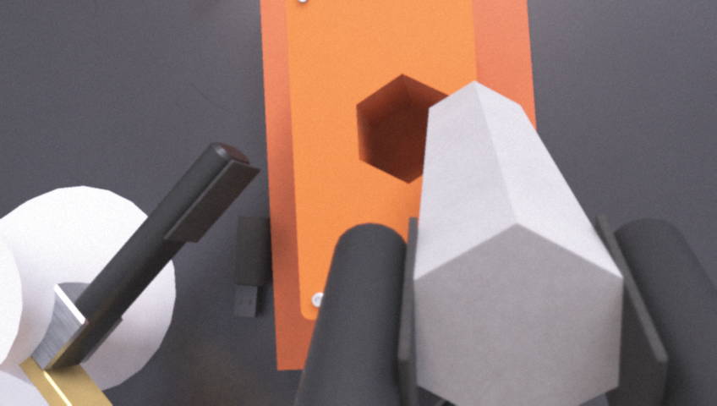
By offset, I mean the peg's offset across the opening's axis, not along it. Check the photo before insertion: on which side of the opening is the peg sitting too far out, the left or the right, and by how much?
The right, 19.5 mm
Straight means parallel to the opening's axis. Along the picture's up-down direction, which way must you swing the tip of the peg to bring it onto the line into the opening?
Downward
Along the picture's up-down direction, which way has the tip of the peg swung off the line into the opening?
Upward
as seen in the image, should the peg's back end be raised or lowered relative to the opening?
it should be raised.
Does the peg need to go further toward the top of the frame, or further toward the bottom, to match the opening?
Further toward the top
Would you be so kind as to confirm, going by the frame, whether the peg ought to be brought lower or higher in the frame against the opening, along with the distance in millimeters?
Higher, 3.3 mm
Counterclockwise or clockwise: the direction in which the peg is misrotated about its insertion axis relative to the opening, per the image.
clockwise
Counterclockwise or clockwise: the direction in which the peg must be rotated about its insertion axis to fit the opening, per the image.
counterclockwise
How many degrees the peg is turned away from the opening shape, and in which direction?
3° clockwise
